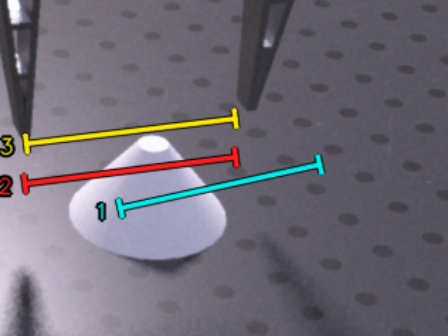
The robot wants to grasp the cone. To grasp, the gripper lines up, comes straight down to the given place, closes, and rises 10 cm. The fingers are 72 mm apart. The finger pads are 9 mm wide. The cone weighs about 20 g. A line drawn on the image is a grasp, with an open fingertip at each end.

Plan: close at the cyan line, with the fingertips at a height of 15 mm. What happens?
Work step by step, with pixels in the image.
Open fingertips: (120, 208) and (319, 164)
Way in: clear.
The fingers overlap it by 5 mm from their tips.
They only catch its edge, so the first finger pushes it aside.
Answer: A finger catches its edge, and pushes it aside.
